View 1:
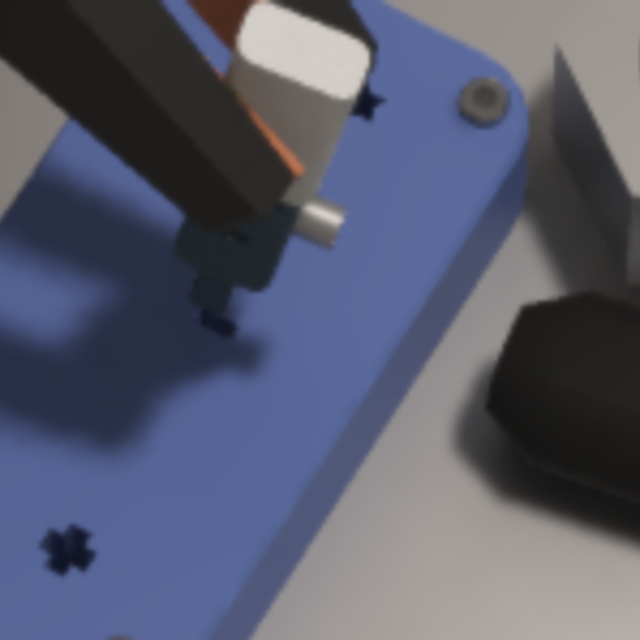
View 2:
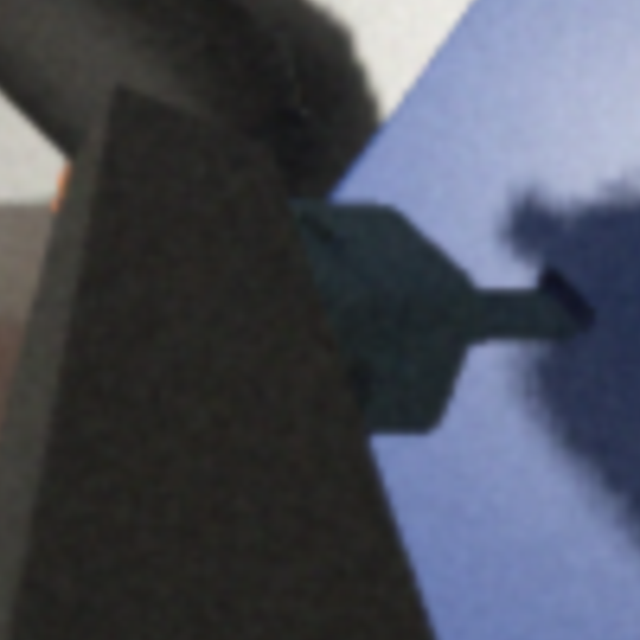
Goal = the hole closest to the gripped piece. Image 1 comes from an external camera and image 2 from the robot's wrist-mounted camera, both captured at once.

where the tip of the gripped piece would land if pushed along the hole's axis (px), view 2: (577, 312)

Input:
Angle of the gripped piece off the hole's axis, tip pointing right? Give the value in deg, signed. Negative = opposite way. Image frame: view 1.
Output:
-13.5

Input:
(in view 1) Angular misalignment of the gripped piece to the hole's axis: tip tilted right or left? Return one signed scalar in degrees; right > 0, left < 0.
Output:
-13.5

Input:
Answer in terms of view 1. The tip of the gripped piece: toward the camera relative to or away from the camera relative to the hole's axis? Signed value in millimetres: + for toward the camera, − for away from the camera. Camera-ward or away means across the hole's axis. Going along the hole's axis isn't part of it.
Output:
-1
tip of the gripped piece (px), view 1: (206, 303)

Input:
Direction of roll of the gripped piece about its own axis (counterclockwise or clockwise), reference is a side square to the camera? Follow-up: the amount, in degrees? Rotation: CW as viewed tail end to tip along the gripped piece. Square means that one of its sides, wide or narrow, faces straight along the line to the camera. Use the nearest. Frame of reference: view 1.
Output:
Hard to tell from this view: probably between 9.0° clockwise and 20.0° counterclockwise. A closer look or another angle would help.
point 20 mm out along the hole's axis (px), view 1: (208, 212)

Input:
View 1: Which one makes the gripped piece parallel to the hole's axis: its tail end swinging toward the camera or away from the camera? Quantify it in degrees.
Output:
toward, 0.1°

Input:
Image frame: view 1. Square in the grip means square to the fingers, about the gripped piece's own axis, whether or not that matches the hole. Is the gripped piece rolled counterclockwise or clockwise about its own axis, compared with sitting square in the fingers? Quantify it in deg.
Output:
counterclockwise, 12.9°
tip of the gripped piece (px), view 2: (555, 315)
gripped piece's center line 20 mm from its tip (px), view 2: (288, 315)
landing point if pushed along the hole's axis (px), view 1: (207, 317)

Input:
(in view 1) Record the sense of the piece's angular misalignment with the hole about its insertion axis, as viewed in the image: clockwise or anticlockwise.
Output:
anticlockwise
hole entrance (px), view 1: (216, 322)
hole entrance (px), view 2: (565, 298)
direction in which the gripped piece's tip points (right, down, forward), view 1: [-0.26, 0.28, 0.92]
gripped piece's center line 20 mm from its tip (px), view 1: (249, 192)
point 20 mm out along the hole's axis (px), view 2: (374, 317)
